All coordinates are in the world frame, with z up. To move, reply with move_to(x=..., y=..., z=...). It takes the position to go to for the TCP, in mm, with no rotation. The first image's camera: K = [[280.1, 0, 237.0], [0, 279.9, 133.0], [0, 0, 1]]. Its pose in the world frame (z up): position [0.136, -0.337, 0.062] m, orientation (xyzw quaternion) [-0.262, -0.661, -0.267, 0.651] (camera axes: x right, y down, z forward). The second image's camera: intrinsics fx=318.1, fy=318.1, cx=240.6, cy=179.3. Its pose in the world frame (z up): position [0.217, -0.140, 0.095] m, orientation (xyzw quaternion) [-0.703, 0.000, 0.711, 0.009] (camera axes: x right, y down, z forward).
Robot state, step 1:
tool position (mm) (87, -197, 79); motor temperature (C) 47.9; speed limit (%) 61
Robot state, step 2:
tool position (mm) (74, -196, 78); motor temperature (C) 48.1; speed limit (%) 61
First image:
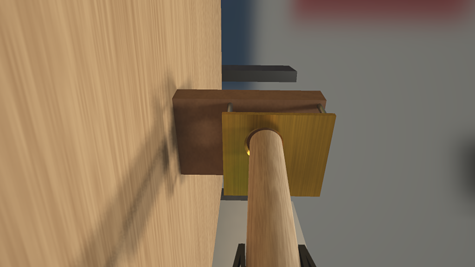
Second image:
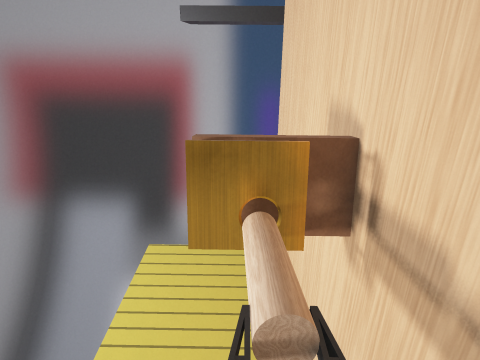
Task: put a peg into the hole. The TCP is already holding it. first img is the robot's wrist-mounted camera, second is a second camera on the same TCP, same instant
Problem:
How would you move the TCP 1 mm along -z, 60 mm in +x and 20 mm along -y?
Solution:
move_to(x=134, y=-216, z=77)
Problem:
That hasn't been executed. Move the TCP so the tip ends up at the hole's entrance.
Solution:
move_to(x=67, y=-188, z=77)
